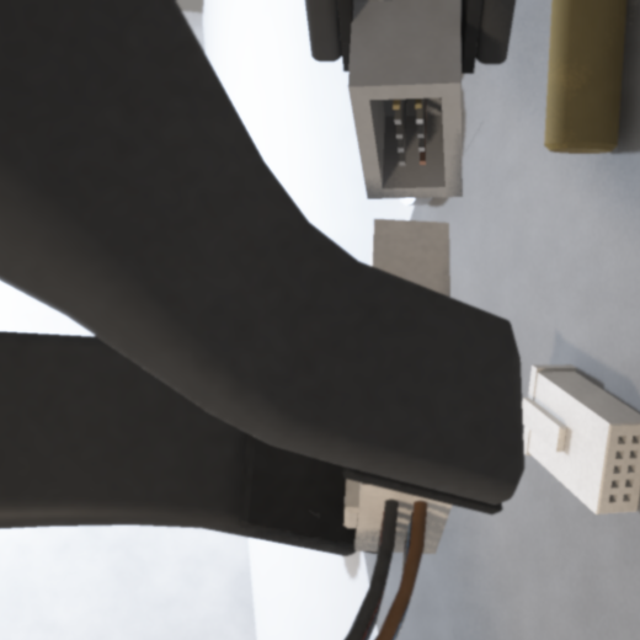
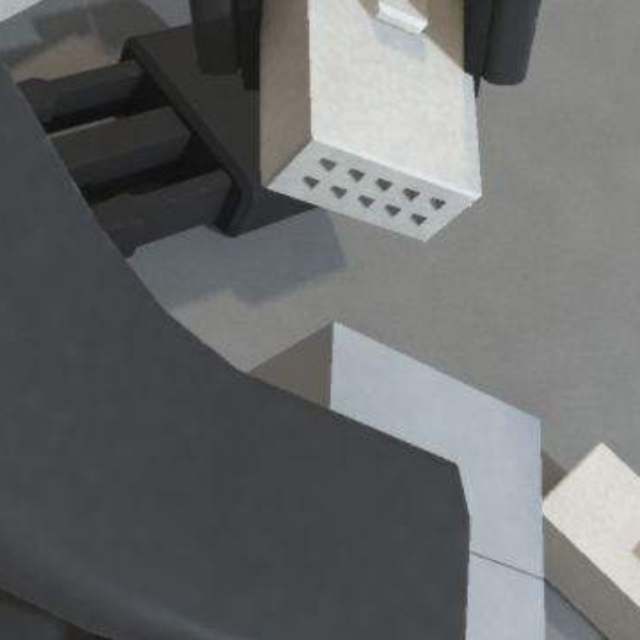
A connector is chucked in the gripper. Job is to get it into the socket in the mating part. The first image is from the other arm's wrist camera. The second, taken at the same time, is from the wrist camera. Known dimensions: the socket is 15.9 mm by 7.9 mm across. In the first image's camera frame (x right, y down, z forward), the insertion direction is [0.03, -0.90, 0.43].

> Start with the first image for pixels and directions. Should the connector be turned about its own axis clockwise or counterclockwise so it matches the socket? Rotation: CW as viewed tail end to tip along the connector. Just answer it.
Counterclockwise

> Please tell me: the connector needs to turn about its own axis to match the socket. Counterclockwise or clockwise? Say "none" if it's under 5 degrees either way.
Counterclockwise

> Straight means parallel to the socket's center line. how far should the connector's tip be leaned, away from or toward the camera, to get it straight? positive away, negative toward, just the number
-4°

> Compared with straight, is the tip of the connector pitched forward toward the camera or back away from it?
The tip is pitched back away from the camera.

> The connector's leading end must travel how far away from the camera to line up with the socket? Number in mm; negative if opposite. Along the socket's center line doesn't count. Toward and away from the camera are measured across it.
1.9

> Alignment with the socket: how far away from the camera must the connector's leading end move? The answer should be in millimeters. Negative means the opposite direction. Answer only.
1.9

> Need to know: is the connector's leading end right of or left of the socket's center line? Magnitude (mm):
Left, 0.2 mm

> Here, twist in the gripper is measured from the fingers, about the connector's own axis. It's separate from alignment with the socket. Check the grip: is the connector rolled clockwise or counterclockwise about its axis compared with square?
Counterclockwise
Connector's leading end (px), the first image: [405, 264]
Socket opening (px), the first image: [409, 146]
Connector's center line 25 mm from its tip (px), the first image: [402, 483]
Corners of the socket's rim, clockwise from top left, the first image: [369, 100], [441, 97], [445, 187], [382, 188]
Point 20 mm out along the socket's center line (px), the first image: [406, 294]
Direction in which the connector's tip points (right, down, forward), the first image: [0.02, -0.87, 0.50]
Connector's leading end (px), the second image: [372, 193]
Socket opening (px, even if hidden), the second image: [385, 402]
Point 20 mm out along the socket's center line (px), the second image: [391, 177]
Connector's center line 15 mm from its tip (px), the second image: [366, 36]
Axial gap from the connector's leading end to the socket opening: 17.4 mm
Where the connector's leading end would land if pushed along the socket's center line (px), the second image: [366, 393]
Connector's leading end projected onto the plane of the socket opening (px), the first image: [408, 135]

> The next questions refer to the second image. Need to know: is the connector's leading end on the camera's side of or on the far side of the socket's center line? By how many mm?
Camera's side, 1.3 mm

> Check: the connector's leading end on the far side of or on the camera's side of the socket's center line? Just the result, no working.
Camera's side
